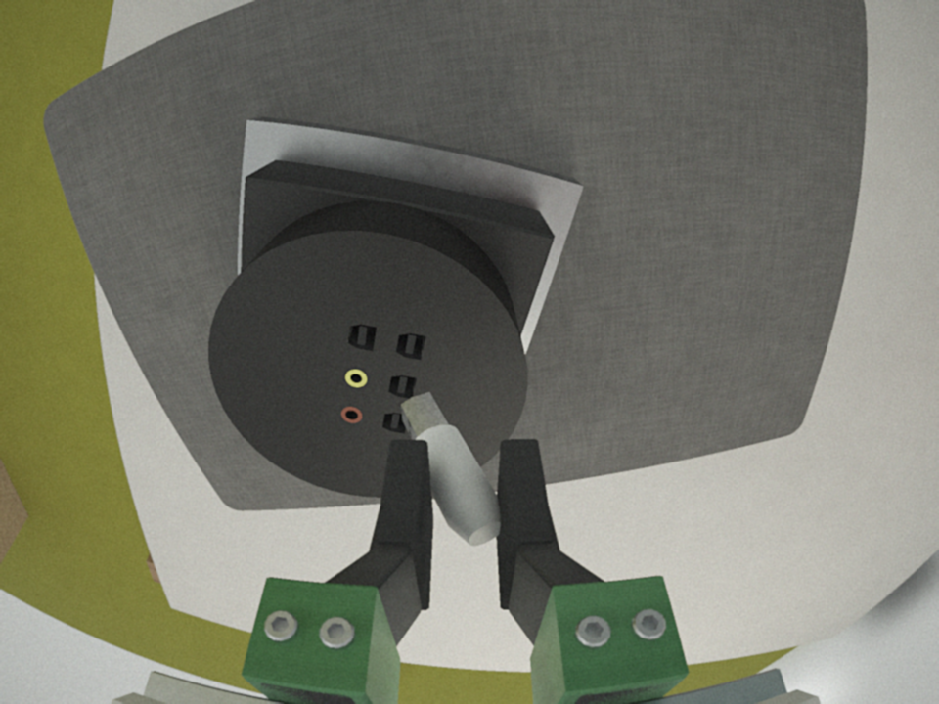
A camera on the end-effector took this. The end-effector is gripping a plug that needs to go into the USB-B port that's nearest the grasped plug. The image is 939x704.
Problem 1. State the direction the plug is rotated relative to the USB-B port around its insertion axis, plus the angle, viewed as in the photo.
counterclockwise, 13.8°
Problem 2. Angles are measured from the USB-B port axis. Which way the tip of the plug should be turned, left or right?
It should be turned to the right.
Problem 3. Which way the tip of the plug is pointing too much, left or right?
It points too much to the left.
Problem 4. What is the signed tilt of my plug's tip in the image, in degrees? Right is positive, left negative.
-24.6°
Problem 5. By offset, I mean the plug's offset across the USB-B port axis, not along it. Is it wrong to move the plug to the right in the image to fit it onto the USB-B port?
Yes
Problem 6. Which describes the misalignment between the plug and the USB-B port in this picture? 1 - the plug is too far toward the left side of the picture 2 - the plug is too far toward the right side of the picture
2
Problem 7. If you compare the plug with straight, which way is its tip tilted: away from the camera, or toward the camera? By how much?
Toward the camera, 4.4 degrees
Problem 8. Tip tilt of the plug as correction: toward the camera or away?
As correction, the tip should be tilted 4.4° away from the camera.
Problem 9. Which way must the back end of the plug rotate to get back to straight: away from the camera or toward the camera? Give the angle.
Toward the camera, 4.4°
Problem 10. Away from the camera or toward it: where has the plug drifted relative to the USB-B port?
Toward it
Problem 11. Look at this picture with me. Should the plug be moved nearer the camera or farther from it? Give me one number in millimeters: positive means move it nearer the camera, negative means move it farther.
-2.2 mm
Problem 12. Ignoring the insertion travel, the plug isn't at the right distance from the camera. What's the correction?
Move it farther from the camera.
